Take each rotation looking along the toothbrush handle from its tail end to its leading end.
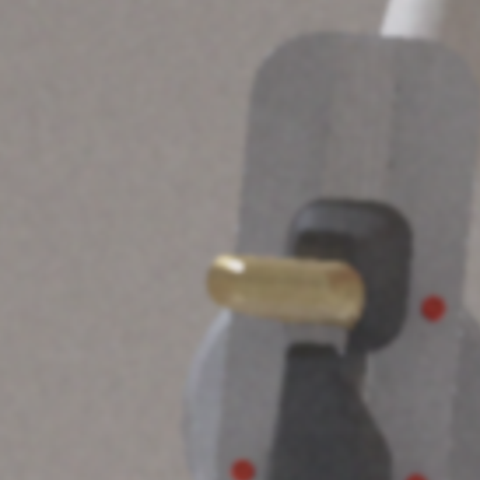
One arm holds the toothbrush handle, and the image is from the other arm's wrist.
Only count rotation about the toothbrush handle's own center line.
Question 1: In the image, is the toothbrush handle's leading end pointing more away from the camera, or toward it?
Toward
